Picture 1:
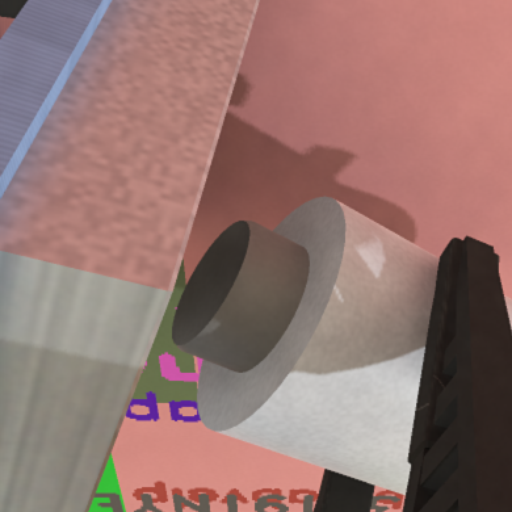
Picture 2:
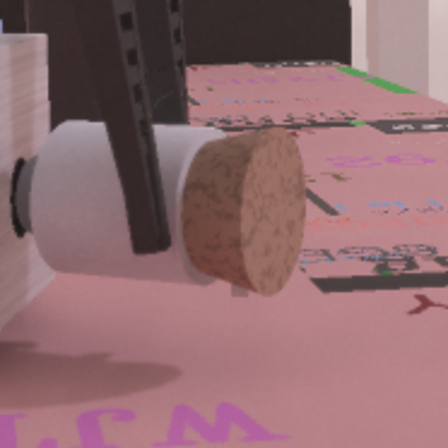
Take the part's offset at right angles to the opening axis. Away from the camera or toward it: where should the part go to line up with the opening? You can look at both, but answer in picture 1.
Toward it
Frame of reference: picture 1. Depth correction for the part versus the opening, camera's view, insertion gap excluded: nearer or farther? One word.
nearer
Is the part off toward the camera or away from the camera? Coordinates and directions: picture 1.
away from the camera
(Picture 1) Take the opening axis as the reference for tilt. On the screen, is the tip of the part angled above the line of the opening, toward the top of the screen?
Yes
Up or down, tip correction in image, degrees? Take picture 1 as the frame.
Down 10.4°
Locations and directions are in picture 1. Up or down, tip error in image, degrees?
Up 10.4°
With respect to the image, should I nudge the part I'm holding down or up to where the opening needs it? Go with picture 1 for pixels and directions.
up
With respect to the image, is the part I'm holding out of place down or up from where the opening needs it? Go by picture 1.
down
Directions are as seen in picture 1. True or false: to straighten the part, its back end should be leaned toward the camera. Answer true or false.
true
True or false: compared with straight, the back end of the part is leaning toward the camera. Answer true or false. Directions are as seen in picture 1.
false
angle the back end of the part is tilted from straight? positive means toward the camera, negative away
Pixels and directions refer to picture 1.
-12.6°
